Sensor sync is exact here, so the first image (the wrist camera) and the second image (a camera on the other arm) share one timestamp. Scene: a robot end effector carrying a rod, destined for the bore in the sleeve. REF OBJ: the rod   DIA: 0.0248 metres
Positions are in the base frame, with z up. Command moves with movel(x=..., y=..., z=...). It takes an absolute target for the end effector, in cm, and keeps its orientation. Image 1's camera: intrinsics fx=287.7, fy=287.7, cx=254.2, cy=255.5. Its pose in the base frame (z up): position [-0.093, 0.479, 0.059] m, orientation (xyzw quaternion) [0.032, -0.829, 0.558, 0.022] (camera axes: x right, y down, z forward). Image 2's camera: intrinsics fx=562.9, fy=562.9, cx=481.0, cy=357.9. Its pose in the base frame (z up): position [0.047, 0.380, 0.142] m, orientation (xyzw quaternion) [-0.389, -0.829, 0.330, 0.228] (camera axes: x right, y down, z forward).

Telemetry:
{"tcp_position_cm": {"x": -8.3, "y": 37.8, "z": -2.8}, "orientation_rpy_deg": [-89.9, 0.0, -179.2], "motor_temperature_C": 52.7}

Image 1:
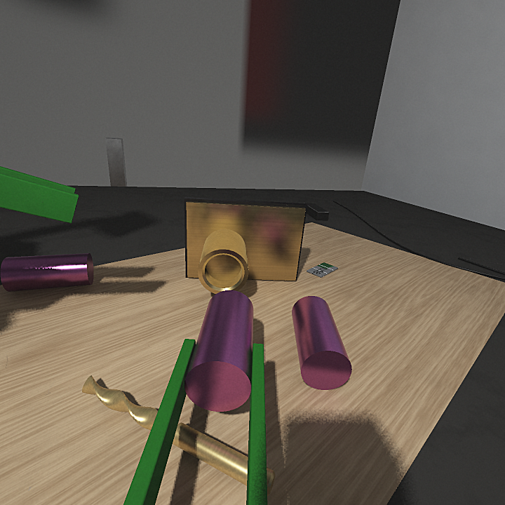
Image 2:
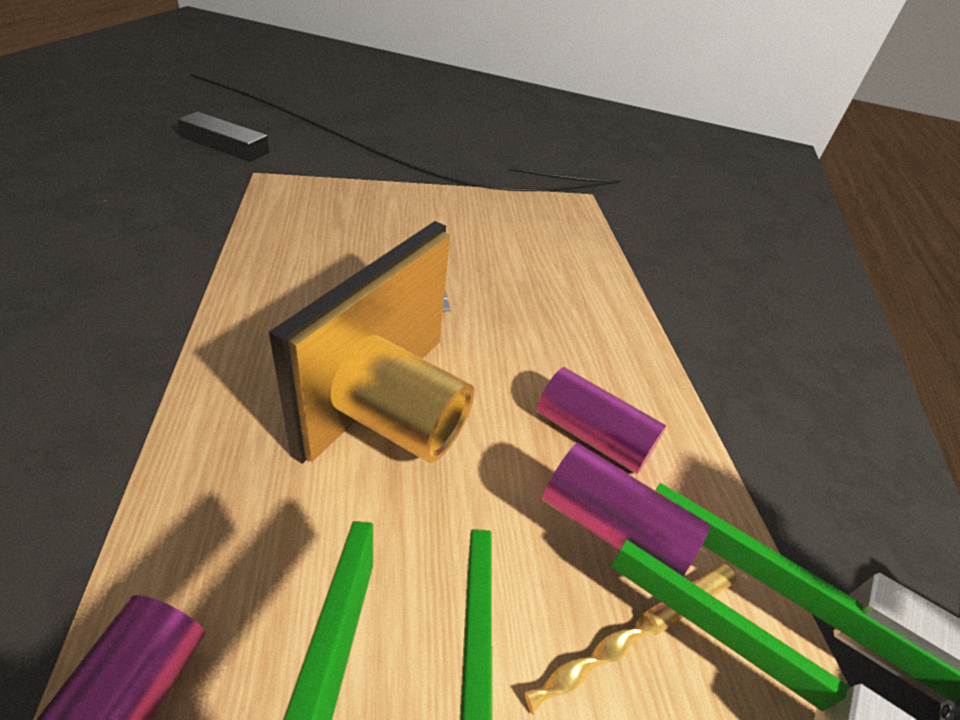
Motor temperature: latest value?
52.7 C
